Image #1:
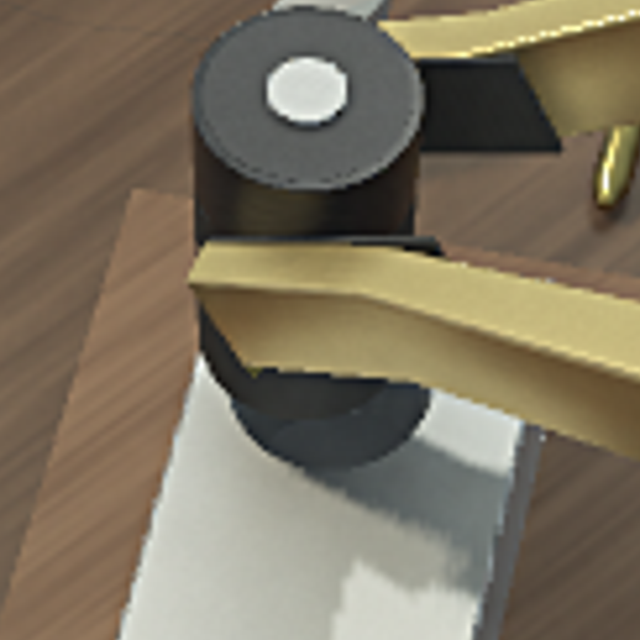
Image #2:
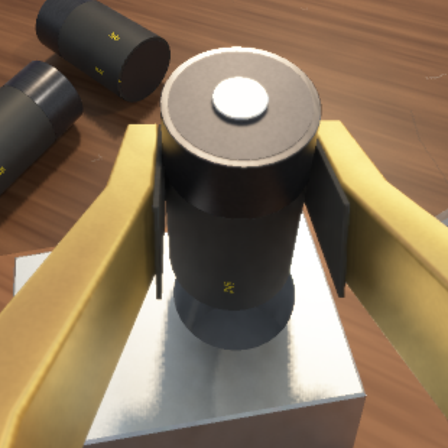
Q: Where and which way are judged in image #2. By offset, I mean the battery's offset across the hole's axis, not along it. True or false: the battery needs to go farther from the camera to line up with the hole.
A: False

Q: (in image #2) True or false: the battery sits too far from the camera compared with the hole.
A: True

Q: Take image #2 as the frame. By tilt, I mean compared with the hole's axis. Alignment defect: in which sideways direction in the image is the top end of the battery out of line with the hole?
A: Right

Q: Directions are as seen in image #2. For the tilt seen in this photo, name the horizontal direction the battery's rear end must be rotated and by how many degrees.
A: Left, 4.0°

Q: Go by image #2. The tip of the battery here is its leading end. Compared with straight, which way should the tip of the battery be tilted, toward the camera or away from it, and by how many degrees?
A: Toward the camera, 2.0°
